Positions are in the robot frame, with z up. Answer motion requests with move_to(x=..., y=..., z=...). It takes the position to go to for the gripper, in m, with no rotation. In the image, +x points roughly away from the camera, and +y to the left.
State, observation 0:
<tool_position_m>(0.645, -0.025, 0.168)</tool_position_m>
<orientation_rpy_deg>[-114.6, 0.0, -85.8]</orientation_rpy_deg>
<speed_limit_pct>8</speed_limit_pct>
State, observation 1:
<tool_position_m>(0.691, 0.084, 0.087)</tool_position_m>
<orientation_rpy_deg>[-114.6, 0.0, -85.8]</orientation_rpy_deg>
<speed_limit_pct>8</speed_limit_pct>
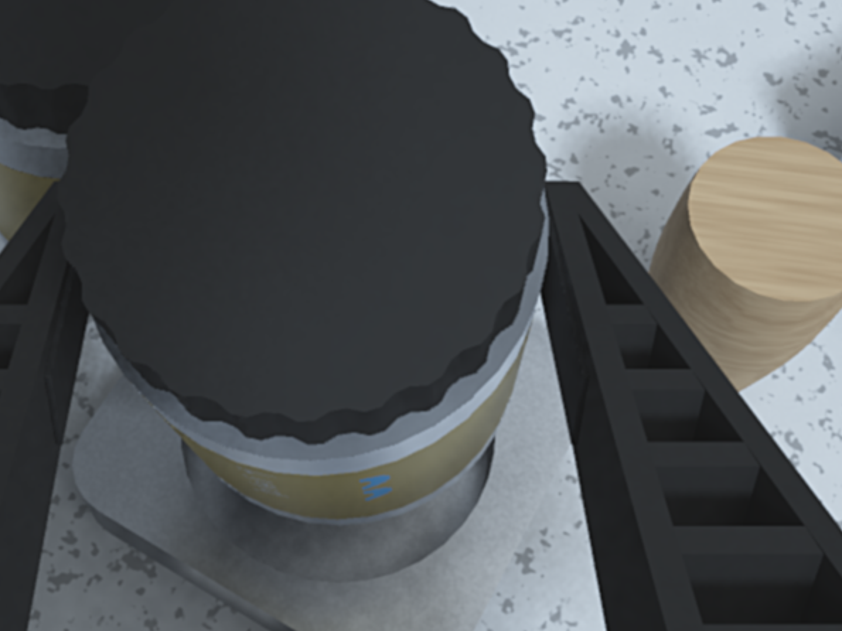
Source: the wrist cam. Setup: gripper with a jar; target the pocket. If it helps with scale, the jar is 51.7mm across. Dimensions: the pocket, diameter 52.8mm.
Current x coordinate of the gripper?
0.691
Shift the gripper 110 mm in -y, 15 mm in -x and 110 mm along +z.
move_to(x=0.676, y=-0.026, z=0.197)
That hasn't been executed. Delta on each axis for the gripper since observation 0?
(0.046, 0.109, -0.081)
